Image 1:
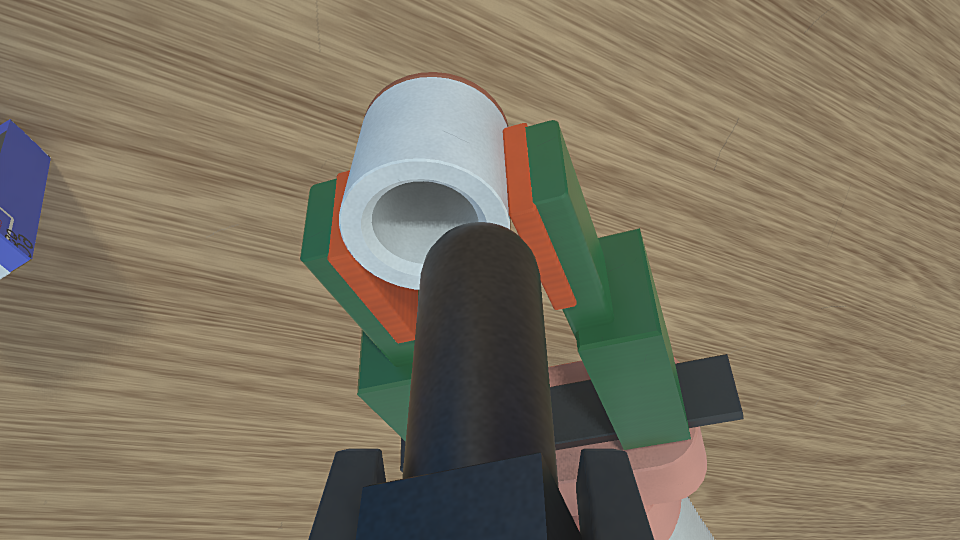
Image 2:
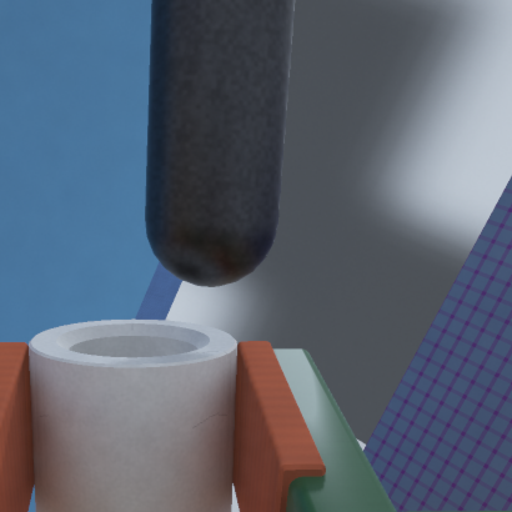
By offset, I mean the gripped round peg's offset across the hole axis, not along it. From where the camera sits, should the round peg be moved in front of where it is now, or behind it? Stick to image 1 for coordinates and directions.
behind
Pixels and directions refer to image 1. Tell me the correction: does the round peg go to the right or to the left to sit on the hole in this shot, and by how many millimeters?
To the left, 11.7 millimeters
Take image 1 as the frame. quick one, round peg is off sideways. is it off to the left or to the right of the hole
to the right
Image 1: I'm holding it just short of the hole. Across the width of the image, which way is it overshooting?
To the right.
